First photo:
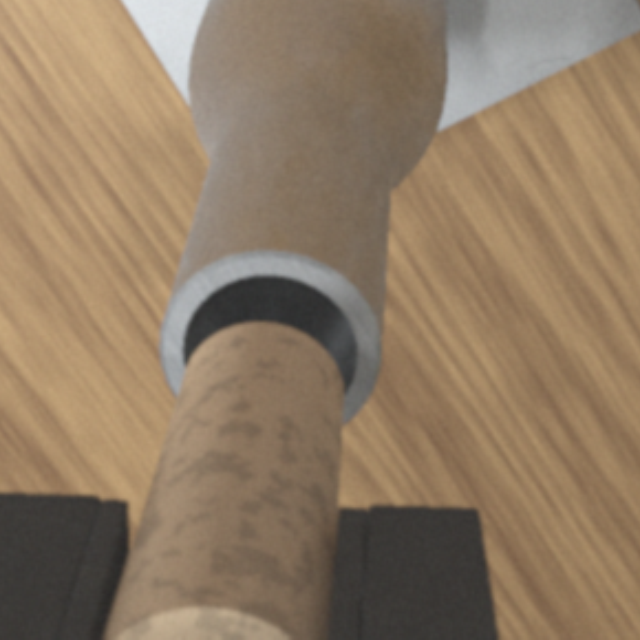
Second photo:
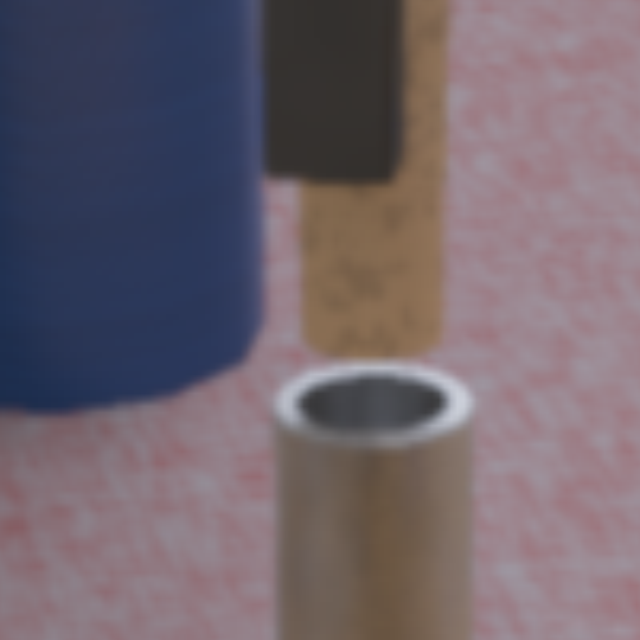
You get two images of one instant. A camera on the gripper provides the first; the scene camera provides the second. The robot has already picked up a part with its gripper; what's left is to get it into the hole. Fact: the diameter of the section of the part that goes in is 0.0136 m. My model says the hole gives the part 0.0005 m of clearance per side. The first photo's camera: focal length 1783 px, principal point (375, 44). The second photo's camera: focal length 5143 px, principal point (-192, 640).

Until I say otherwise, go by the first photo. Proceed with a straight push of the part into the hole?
Yes. It's lined up and straight, so slide it straight in.
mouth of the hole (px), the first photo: (270, 353)
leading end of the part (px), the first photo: (262, 394)
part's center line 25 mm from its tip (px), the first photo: (228, 592)
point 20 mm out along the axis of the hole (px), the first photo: (245, 492)
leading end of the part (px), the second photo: (372, 337)
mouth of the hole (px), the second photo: (373, 402)
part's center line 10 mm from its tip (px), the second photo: (371, 235)
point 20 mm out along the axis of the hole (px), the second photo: (371, 198)
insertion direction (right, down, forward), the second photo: [0.05, 0.90, 0.43]
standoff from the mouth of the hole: 6 mm
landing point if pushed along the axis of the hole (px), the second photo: (373, 402)
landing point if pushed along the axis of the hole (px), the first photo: (270, 353)
